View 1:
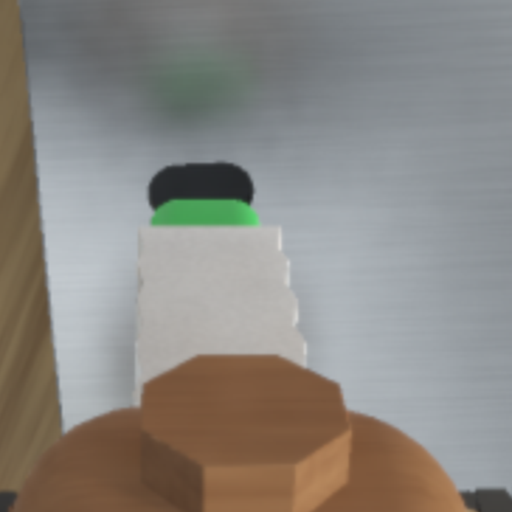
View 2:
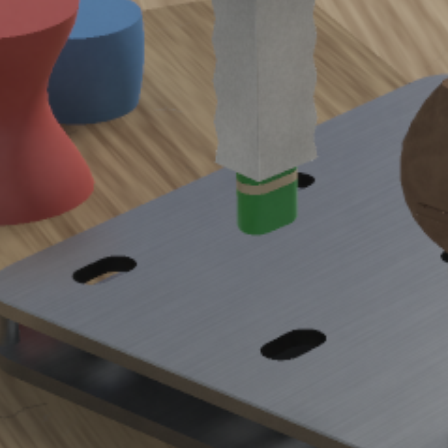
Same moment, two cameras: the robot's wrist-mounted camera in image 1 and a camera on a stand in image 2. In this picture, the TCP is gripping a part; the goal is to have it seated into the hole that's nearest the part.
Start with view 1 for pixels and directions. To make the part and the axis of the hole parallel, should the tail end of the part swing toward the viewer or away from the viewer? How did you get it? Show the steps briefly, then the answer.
If it were straight, the part would be seen about 23° from end-on
It's seen about 25° from end-on
Its tail end leans 25 - 23 = 2° away from the viewer, so its tip points toward the viewer
=> Toward
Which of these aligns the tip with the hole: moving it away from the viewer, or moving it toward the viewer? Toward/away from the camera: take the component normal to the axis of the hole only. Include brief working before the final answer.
View 1: tip at x=204, y=225, hole at x=200, y=193
View 2: tip at x=267, y=222, hole at x=293, y=344
Let g be the gap along the axis, d the offset away from view 1's camera, and s the offset to the right in view 1
s ≈ 0.2 mm
In view 1 it looks 3.9 mm out along the axis: 0.36 g + 0.93 d = 3.9
In view 2 it looks 23.6 mm out along the axis: 0.89 g - 0.31 d + 0.34 s = 23.6
Solving: g = 24.6 mm, d = -5.3 mm
=> Away
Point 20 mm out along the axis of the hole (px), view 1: x=204, y=251
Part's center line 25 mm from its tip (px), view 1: x=213, y=328
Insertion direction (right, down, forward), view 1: [0.01, -0.44, 0.90]
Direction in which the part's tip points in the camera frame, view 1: [0.00, -0.48, 0.88]
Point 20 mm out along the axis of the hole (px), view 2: x=289, y=251
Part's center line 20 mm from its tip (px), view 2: x=265, y=127
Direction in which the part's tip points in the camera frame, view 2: [-0.03, 0.86, 0.50]
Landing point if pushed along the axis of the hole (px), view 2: x=273, y=336
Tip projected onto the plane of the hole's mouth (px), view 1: x=199, y=155
